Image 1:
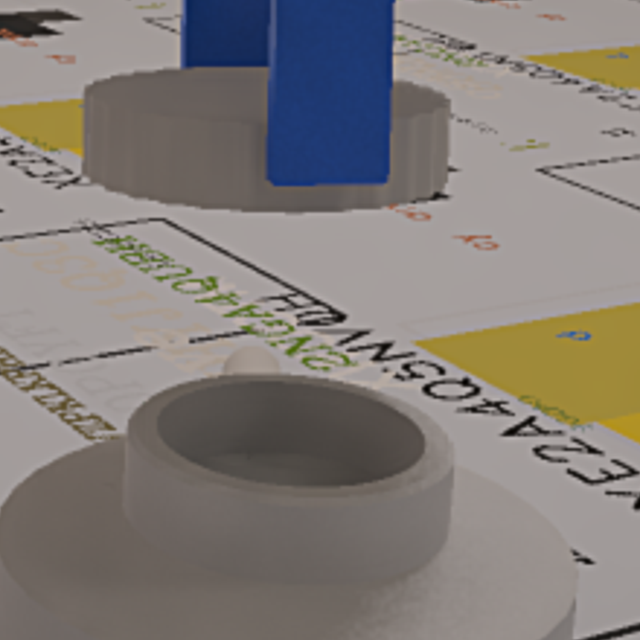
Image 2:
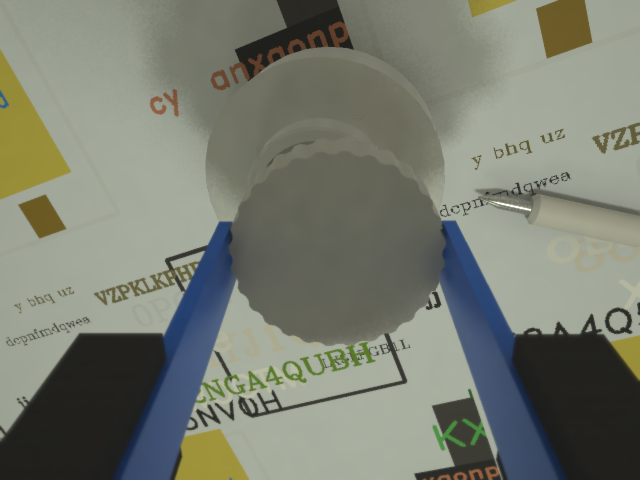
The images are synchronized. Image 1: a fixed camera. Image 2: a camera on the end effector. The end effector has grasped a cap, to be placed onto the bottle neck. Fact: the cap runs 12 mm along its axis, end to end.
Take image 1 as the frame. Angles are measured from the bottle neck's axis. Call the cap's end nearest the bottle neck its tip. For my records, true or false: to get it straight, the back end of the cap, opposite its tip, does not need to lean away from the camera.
True

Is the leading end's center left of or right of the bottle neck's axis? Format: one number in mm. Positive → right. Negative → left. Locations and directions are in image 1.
-6.3

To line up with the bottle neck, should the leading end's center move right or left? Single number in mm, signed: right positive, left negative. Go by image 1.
6.3

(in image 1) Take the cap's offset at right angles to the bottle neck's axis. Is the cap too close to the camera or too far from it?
Too far

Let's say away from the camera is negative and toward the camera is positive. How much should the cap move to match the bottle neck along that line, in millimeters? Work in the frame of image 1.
+8.0 mm
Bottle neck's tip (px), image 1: (290,431)
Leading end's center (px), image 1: (263,174)
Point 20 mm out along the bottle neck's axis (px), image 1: (298,301)
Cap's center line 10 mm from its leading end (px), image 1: (265,107)
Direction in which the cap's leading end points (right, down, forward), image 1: [-0.01, 0.99, 0.13]
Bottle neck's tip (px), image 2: (317,199)
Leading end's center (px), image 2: (336,236)
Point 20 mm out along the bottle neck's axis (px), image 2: (309,223)
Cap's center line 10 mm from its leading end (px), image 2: (336,252)
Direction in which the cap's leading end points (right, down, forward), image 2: [0.03, -0.42, 0.91]
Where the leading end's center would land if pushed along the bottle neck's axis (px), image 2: (345,188)
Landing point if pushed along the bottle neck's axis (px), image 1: (249,407)

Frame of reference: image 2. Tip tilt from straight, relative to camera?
2° away from the camera.

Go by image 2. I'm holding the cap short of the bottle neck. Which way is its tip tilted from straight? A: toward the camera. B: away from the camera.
B
